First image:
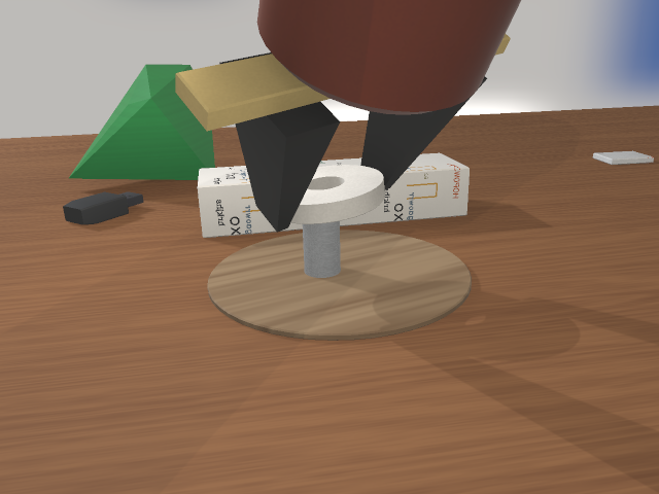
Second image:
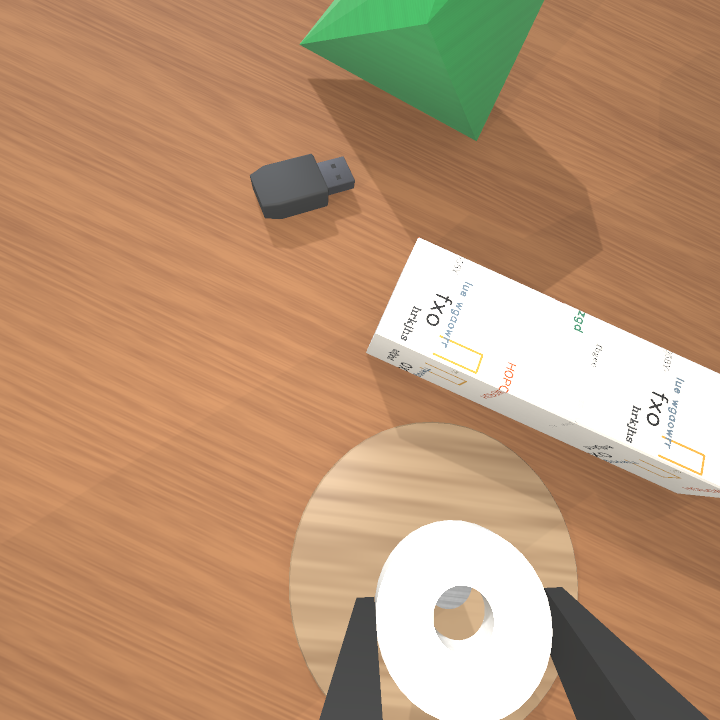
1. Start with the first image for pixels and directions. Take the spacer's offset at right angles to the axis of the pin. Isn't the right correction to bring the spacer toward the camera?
No
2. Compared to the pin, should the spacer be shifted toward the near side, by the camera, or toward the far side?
Toward the far side, 3.7 mm.
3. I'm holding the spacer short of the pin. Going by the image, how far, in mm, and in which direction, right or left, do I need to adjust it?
2.2 mm, left
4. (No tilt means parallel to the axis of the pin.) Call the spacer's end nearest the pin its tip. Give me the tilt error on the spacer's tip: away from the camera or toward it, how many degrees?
Away from the camera, 4°
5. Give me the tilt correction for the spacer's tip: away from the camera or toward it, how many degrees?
Toward the camera, 4°
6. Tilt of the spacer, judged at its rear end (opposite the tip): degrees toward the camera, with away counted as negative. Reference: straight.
4°
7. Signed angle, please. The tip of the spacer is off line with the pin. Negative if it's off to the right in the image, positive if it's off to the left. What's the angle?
-6°
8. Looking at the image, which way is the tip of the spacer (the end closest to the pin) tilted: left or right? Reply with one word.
right
